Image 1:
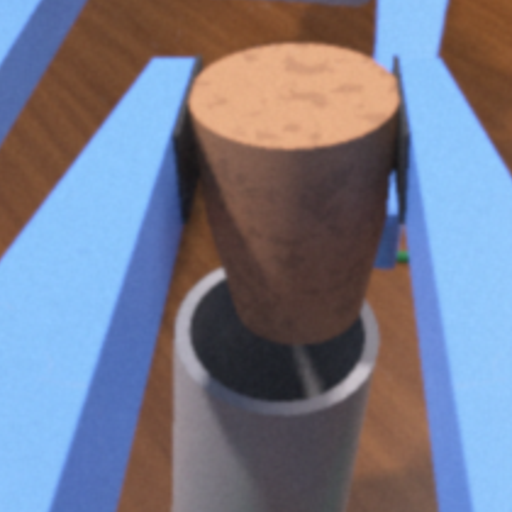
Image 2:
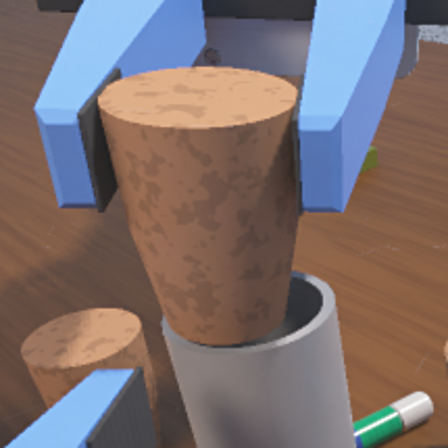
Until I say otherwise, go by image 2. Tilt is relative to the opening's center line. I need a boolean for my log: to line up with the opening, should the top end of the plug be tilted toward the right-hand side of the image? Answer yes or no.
no
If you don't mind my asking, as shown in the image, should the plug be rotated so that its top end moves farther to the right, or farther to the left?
Its top end should move 5° farther to the left.
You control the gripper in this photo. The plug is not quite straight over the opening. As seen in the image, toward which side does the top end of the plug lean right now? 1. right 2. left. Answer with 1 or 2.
1
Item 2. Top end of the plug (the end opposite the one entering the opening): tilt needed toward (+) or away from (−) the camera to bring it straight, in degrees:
-4°
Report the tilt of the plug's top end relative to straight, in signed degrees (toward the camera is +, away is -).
+4°
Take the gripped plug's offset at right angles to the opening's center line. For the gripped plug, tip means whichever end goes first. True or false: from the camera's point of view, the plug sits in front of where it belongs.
True
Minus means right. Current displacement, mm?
4.7 mm
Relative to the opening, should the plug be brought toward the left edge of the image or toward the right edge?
It should be brought toward the right edge.
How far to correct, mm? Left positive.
-4.7 mm
